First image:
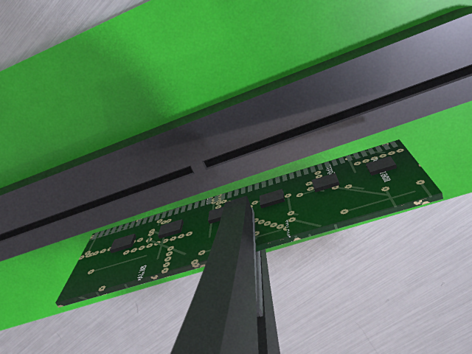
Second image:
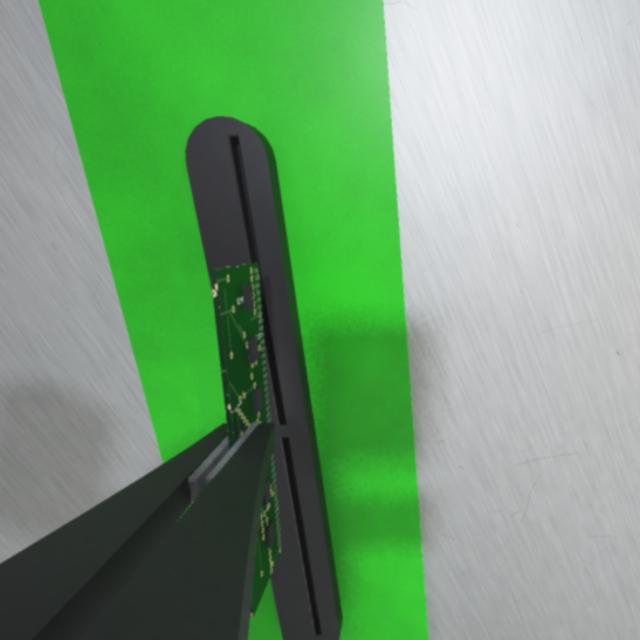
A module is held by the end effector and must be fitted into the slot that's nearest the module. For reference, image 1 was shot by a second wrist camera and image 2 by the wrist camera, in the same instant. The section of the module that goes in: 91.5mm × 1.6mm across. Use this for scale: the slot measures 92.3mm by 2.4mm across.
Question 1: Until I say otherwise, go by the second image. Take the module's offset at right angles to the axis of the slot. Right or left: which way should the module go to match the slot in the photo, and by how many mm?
Left, 5 mm
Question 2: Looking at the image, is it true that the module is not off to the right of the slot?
No
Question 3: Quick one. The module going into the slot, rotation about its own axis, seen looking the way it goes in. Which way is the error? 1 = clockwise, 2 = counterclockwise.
1
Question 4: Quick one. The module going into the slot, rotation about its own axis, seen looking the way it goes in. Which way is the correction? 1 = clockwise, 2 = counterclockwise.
2
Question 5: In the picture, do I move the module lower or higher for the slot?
Move it higher in the picture.
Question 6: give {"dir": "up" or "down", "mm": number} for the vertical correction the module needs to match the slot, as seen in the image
{"dir": "up", "mm": 33}
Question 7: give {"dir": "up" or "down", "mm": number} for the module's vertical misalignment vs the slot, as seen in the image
{"dir": "down", "mm": 33}
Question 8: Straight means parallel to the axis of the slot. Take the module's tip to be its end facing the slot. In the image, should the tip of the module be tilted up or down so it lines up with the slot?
up
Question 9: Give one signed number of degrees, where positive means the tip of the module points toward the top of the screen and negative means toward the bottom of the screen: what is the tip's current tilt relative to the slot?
-4
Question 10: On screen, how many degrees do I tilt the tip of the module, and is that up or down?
4°, up
